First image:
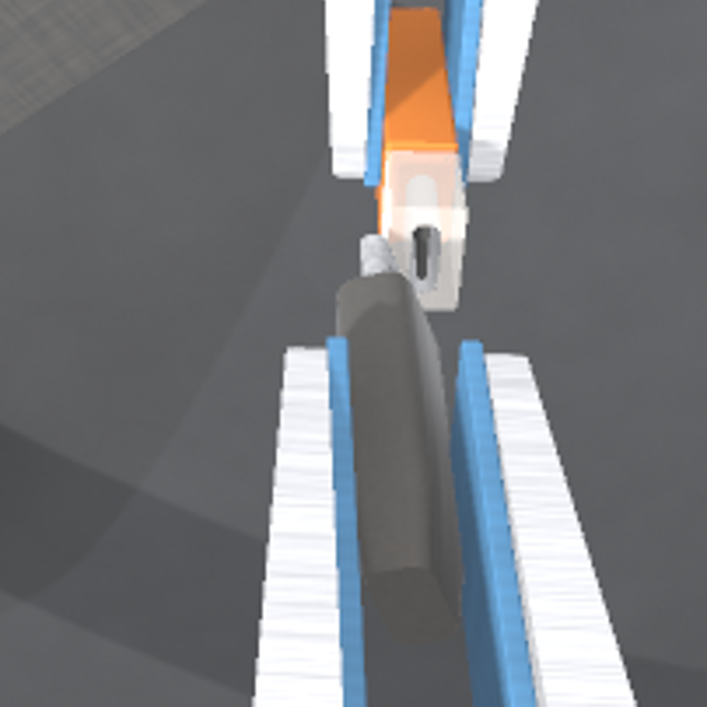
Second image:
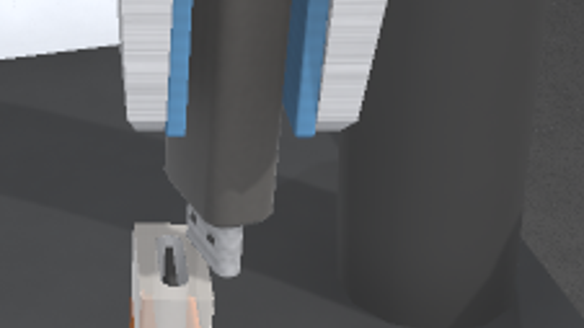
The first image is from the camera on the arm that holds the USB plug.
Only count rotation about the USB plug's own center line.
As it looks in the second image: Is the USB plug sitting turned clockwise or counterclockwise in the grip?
Counterclockwise
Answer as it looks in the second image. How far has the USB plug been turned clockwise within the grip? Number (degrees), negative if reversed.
-20
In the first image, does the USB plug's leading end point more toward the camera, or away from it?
Away
